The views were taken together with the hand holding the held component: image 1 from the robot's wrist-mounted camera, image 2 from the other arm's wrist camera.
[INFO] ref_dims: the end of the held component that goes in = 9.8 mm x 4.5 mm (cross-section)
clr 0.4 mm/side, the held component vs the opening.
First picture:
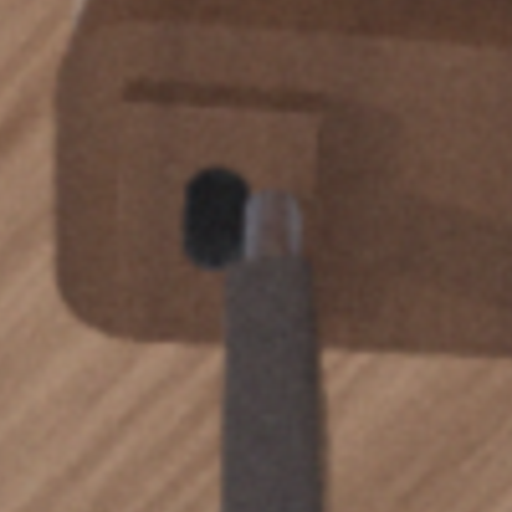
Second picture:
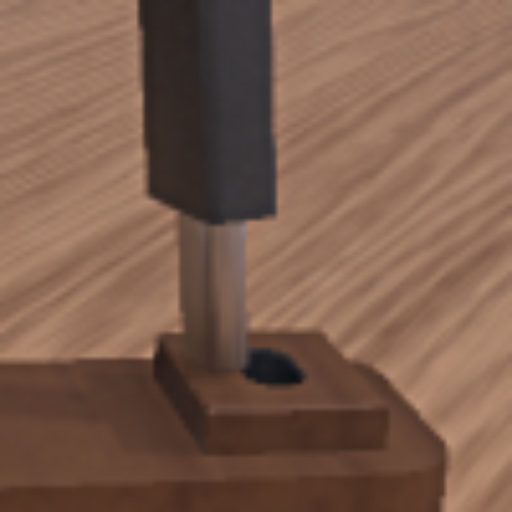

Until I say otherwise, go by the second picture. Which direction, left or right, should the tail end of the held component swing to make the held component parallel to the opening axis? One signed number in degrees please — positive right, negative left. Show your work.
Tip at (215, 361)
30 mm back along its center line: (204, 59)
If it were straight, that would be at (234, 62)
The difference has a component of 29.9 px left
At about 10.62 px/mm, that's 29.9 / 10.62 = 2.8 mm
Its tail end leans asin(2.8 / 30) = 5° that way, so its tip points right
So: +5
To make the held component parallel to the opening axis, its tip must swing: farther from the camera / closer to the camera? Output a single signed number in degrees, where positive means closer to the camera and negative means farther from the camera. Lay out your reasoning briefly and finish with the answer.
If it were straight, the held component would be seen about 71° from end-on
It's seen about 74° from end-on
Its tail end leans 74 - 71 = 3° farther from the camera, so its tip points closer to the camera
So: -3
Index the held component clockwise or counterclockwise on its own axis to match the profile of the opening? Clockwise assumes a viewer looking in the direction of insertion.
clockwise
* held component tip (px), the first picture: (275, 229)
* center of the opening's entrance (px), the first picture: (216, 220)
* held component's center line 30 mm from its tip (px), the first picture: (279, 456)
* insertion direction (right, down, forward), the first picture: [-0.13, -0.44, 0.89]
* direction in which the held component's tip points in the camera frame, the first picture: [-0.19, -0.52, 0.83]
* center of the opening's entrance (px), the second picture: (268, 366)
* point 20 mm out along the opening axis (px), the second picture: (282, 171)
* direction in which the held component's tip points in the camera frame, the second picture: [0.08, 0.95, 0.31]
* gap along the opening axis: 0.6 mm
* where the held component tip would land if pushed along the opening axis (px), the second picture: (214, 367)
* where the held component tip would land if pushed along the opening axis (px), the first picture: (275, 225)
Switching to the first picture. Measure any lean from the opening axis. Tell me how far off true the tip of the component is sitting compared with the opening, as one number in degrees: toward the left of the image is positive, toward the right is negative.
5°
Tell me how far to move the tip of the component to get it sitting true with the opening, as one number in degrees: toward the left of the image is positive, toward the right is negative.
-5°
